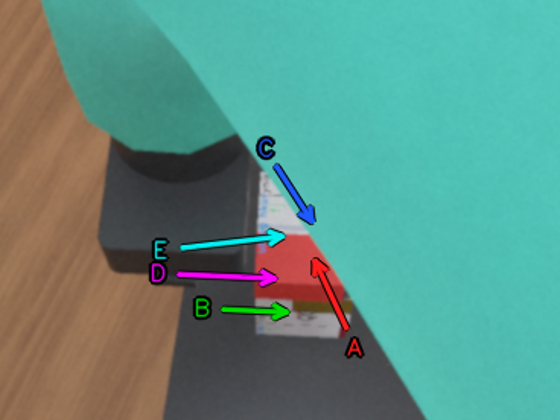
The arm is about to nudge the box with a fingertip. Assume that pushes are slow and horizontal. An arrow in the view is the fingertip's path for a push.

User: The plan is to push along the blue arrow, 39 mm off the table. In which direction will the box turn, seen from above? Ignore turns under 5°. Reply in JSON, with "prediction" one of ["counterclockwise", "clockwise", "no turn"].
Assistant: {"prediction": "clockwise"}

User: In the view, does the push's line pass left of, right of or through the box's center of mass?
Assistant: Right of it

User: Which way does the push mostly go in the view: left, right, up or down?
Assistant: down
